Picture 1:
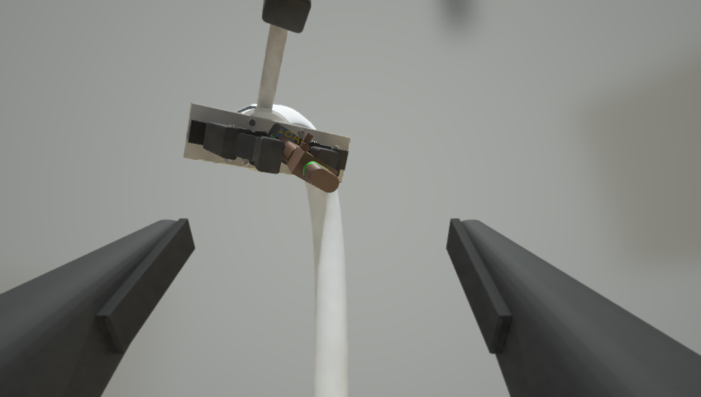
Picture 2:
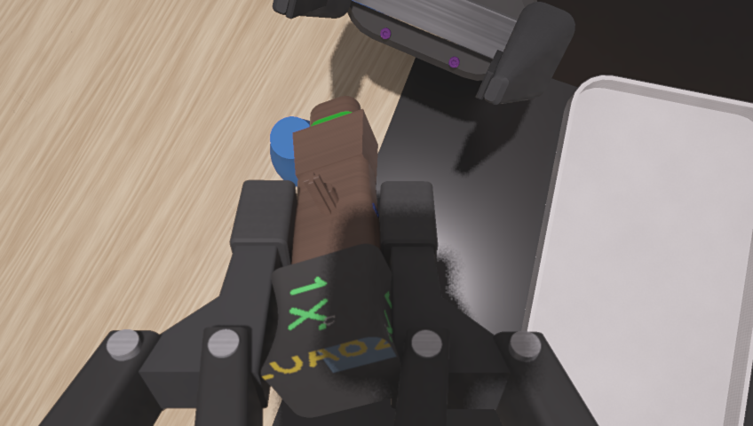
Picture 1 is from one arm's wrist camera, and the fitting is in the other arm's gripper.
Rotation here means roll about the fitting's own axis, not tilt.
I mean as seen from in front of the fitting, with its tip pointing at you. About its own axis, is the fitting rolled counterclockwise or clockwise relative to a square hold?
clockwise

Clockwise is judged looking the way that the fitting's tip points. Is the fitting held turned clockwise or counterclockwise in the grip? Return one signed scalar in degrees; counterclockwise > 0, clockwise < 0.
19.9
